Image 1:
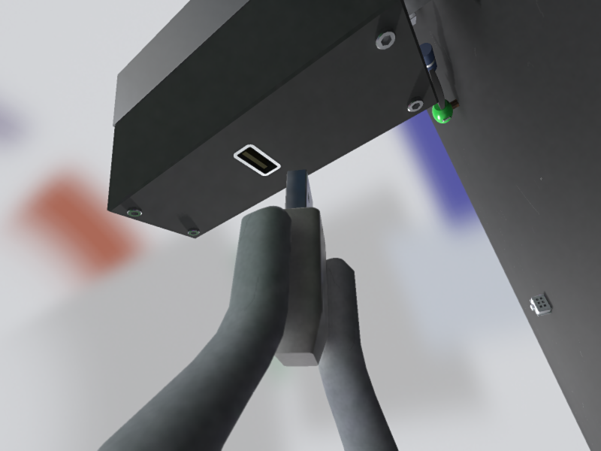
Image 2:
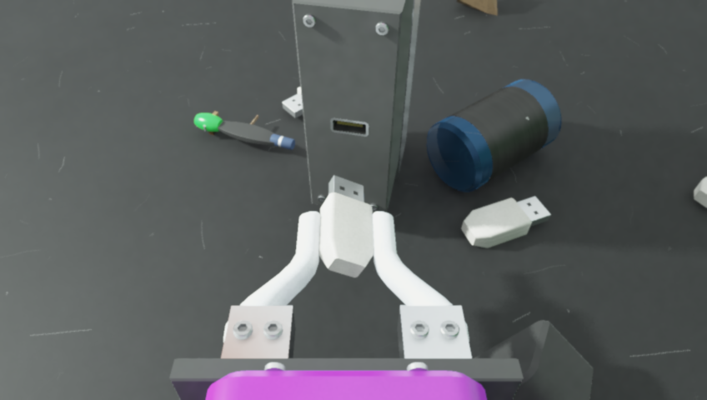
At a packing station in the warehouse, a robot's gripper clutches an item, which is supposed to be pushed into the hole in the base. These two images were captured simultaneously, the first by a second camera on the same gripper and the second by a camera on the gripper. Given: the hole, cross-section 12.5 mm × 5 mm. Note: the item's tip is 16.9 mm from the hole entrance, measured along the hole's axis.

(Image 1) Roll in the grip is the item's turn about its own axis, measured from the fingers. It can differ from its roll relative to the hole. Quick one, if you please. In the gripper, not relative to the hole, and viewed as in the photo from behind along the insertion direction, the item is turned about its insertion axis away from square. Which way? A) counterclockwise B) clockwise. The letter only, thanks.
B

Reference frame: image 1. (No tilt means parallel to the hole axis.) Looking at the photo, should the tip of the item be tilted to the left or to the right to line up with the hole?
To the left.

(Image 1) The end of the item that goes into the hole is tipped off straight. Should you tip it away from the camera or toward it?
toward

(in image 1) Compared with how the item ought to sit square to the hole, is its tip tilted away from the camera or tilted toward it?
Away from the camera

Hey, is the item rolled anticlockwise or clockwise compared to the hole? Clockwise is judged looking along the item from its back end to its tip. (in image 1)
Clockwise

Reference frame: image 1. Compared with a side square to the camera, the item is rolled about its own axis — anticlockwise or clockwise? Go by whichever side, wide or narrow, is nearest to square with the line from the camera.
Anticlockwise

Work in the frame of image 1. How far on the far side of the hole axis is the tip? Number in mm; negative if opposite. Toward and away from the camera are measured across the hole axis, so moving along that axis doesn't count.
-8.5

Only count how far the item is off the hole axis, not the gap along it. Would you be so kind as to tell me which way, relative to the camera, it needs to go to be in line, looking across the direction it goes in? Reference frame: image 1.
Away from the camera
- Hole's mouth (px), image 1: (258, 161)
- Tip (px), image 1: (300, 187)
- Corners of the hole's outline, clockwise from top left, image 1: (236, 155), (249, 146), (278, 166), (265, 174)
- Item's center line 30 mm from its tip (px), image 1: (298, 309)
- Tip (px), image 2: (346, 184)
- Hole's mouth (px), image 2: (349, 127)
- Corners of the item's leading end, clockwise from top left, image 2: (333, 174), (363, 185), (358, 193), (328, 183)
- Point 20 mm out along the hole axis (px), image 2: (336, 165)
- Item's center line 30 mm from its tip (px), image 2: (346, 246)
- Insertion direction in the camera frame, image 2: [0.22, -0.73, 0.64]
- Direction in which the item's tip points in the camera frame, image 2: [0.00, -0.68, 0.73]
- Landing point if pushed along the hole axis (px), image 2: (355, 152)
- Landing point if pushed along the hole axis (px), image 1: (288, 134)

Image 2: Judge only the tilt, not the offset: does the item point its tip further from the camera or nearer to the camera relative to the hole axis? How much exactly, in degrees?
Further, 9 degrees
